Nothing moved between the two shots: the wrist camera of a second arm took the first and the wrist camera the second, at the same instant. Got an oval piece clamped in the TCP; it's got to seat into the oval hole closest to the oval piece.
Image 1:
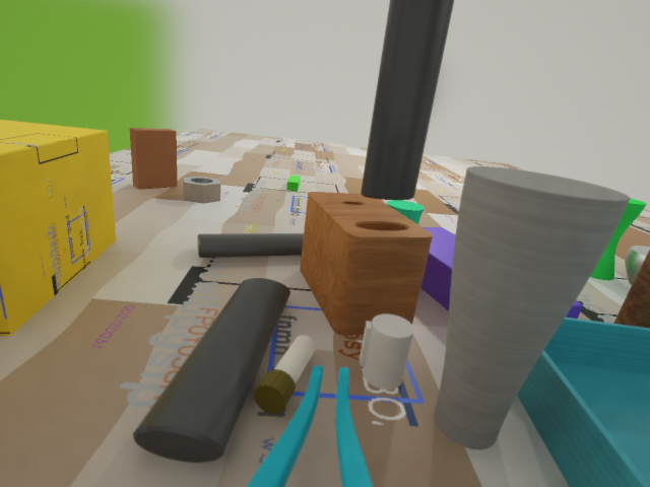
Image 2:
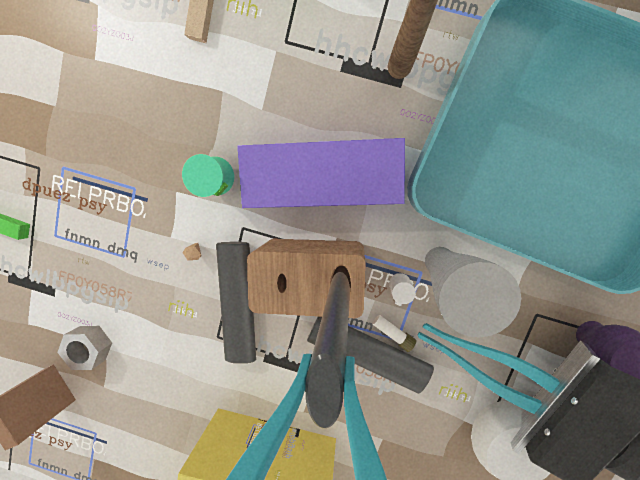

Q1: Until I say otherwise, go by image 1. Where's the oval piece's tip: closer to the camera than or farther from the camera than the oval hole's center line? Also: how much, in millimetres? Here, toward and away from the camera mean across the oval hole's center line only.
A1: 0.0 mm
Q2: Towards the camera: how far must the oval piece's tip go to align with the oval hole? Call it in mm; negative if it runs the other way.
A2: 0.0
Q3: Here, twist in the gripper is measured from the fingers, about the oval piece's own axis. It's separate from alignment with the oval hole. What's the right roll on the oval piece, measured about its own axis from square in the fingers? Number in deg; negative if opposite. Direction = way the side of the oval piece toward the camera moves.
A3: 0
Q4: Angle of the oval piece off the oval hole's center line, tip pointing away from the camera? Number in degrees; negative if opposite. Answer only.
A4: 0
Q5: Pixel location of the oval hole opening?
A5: [382, 225]
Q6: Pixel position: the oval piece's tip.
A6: [387, 197]
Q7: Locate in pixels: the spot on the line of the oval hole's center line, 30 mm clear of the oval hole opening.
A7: [391, 172]
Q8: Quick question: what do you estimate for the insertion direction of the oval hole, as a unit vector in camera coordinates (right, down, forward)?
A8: [-0.12, 0.93, 0.35]
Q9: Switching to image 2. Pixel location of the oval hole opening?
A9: [340, 286]
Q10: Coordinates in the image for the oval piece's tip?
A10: [339, 293]
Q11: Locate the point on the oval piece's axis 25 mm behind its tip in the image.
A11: [337, 305]
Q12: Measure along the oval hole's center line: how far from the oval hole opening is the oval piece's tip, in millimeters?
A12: 16.6 mm
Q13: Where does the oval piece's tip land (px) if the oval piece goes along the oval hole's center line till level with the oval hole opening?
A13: [340, 286]
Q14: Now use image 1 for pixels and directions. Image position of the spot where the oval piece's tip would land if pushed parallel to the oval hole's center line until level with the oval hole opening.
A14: [382, 225]
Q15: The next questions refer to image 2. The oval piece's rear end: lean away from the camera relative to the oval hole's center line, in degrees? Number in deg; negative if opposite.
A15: 0
